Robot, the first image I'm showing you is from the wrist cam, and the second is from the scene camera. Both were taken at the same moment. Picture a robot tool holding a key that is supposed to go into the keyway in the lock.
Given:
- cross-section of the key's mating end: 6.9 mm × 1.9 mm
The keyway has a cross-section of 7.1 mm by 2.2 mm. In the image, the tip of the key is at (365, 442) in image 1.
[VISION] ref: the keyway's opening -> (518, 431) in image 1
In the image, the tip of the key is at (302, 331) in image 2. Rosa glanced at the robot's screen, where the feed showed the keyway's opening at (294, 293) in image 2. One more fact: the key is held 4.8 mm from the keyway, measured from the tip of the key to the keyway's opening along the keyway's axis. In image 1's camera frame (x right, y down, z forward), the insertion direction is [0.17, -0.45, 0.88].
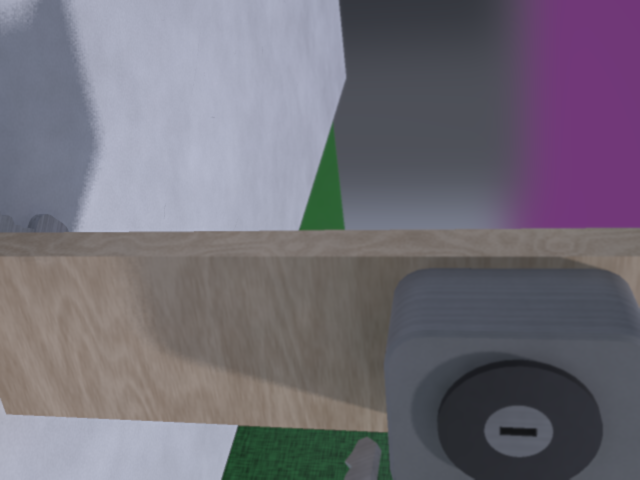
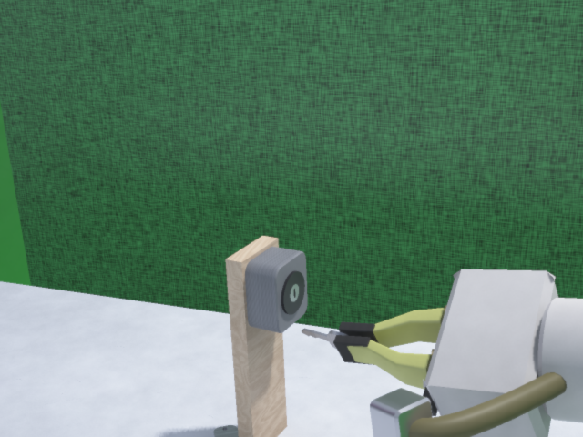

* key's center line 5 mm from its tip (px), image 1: (362, 459)
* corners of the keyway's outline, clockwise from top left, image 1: (499, 426), (537, 428), (537, 436), (499, 435)
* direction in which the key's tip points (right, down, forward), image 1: [0.18, -0.41, 0.90]
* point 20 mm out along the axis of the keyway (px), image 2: (319, 298)
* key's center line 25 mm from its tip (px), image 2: (332, 339)
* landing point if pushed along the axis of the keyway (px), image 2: (296, 329)
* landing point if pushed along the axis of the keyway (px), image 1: (368, 425)
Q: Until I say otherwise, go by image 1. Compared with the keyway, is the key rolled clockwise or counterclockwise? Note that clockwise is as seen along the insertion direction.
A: counterclockwise
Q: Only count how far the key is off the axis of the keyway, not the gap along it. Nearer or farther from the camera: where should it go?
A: nearer
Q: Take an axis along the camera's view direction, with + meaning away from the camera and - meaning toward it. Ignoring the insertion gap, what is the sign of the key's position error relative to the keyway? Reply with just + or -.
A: +
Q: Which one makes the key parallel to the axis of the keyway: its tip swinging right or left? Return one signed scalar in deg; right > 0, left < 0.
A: -1
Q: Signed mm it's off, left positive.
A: 29 mm
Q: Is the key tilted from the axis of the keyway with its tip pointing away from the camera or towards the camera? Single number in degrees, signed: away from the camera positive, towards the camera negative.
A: 3
